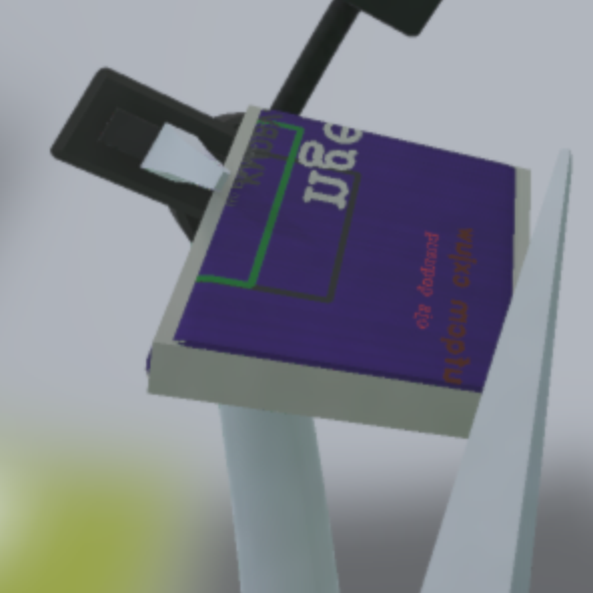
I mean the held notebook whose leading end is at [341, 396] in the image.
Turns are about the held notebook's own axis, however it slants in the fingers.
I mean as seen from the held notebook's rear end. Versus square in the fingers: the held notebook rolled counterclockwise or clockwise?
clockwise
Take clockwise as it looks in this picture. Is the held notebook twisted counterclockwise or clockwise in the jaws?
counterclockwise
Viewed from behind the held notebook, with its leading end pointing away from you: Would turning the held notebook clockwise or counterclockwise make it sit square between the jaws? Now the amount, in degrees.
counterclockwise, 19°
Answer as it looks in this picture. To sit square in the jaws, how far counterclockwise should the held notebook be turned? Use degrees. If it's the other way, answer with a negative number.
-19
